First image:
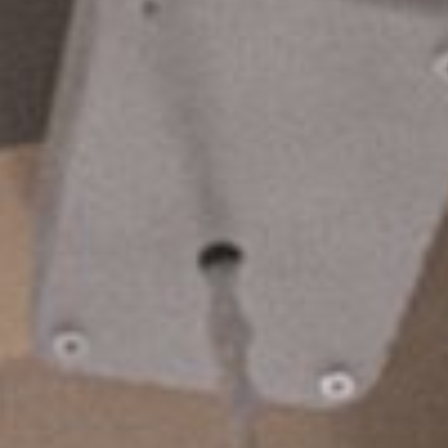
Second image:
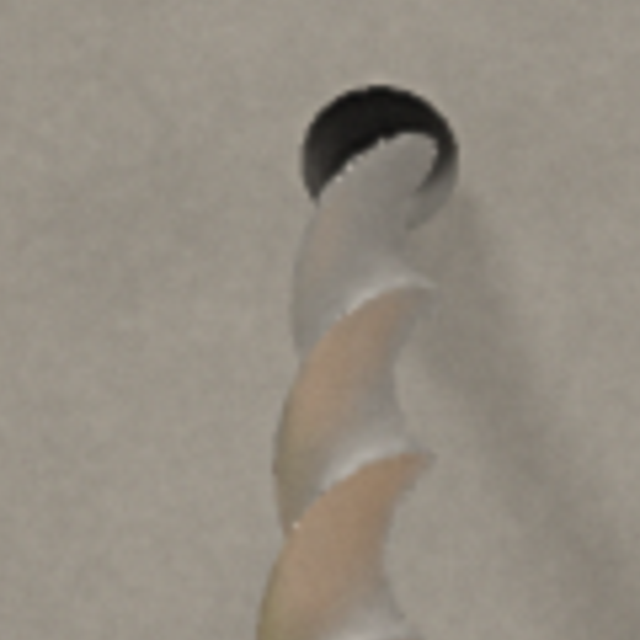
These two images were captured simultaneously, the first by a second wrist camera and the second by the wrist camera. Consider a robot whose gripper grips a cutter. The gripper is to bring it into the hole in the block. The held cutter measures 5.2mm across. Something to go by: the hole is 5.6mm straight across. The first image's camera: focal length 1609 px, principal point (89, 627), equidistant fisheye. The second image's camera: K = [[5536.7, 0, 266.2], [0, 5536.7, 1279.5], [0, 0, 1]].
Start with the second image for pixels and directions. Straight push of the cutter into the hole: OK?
Yes. It's lined up and straight, so push it straight in.
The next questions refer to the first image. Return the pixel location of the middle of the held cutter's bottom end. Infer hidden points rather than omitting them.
(223, 269)
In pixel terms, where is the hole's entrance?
(221, 261)
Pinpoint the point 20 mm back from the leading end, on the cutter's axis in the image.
(236, 376)
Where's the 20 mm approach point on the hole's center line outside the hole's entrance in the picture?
(234, 366)
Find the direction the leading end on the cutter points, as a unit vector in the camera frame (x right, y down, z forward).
[-0.01, -0.74, 0.67]
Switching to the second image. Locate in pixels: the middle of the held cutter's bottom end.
(374, 182)
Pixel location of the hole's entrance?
(379, 161)
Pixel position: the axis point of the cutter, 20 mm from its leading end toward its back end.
(358, 419)
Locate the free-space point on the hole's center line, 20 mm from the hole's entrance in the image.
(363, 394)
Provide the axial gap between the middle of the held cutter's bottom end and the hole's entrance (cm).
0.18
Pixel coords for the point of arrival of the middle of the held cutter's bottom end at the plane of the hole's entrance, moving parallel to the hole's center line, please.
(376, 163)
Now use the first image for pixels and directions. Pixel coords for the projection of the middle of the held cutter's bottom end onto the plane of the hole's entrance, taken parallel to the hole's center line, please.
(222, 260)
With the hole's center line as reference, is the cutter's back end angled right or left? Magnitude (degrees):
0°
